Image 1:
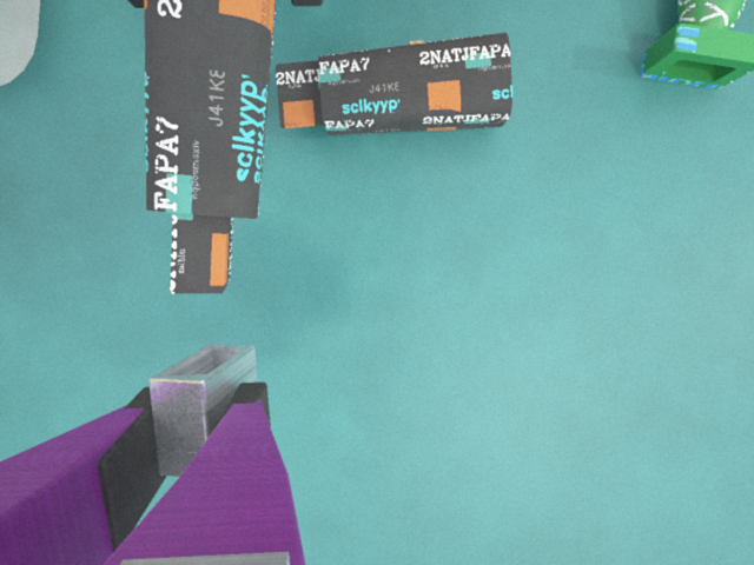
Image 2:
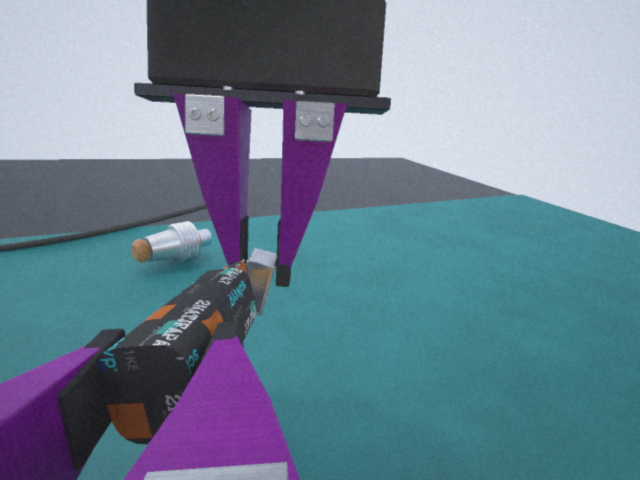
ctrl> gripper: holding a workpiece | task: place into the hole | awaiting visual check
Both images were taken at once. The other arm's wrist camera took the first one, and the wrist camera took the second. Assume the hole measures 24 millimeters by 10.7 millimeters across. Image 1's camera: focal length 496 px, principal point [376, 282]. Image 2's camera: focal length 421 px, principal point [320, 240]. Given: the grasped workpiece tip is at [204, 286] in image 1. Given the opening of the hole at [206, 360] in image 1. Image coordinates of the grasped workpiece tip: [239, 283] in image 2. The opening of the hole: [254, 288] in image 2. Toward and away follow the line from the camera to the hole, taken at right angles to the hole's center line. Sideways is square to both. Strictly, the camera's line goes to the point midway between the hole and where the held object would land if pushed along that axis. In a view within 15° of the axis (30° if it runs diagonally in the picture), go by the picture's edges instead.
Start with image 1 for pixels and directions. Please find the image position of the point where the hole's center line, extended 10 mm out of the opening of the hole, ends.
[203, 321]
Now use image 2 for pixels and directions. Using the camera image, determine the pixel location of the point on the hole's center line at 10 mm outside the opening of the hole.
[251, 295]
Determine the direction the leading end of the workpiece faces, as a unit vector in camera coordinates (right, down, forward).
[0.10, -0.26, 0.96]
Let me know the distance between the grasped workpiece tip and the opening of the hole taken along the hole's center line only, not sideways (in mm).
20.7
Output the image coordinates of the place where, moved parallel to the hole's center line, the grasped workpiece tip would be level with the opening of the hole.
[246, 269]
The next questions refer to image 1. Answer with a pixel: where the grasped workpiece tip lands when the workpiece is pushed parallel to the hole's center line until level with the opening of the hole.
[211, 373]
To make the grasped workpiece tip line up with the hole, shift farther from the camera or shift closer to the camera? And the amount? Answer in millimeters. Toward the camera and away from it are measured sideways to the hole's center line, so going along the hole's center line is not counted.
10.5 mm farther
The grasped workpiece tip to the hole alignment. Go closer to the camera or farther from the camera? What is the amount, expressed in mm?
10.5 mm farther
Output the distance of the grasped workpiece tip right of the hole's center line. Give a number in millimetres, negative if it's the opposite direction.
0.9
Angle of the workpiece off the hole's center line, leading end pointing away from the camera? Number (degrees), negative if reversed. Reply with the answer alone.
0
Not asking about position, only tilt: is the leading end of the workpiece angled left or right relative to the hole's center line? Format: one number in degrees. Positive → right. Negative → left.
-7
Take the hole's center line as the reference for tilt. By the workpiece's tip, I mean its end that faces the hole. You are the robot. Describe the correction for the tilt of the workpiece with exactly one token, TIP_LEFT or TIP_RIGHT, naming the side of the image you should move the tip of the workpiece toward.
TIP_RIGHT
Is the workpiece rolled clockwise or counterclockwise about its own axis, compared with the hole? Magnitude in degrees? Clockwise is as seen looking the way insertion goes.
23° counterclockwise
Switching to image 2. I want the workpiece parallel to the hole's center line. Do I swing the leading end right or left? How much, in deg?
5° left
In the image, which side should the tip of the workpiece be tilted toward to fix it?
Left
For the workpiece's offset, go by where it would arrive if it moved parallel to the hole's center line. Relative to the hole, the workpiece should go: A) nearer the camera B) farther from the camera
B
